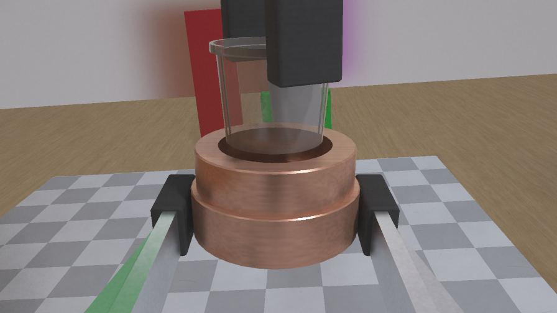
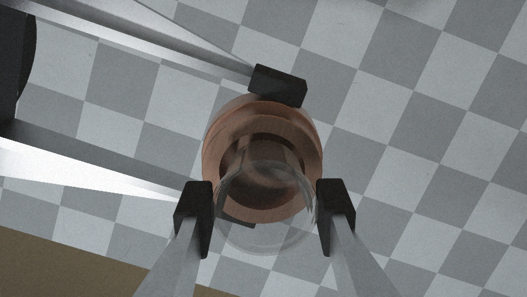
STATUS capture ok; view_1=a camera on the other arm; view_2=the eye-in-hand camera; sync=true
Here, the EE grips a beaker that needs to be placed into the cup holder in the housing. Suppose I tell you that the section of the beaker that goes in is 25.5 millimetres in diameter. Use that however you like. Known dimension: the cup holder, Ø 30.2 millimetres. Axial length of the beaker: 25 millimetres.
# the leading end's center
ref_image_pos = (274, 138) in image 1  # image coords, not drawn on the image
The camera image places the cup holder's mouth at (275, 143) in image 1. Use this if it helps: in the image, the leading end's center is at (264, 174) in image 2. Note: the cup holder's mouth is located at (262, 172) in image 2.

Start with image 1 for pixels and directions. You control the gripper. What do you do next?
It's lined up and straight, so slide it straight in.
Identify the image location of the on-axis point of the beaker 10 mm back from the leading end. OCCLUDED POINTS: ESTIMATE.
(274, 101)
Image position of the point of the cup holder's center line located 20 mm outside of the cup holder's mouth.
(275, 66)
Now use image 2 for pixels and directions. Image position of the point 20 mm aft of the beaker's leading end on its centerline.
(264, 203)
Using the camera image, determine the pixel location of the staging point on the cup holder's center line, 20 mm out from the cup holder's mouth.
(261, 201)
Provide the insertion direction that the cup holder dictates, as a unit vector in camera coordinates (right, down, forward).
[0.00, -0.39, 0.92]
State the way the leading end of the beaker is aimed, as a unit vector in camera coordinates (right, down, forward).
[0.00, -0.39, 0.92]
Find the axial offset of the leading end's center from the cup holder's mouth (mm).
1.0 mm
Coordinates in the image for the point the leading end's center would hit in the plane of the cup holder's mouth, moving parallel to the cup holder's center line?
(264, 172)
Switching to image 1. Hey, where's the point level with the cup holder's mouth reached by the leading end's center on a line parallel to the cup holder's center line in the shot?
(274, 142)
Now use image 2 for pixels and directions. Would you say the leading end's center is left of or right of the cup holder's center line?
right
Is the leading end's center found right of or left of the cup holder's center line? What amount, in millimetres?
right, 0.8 mm
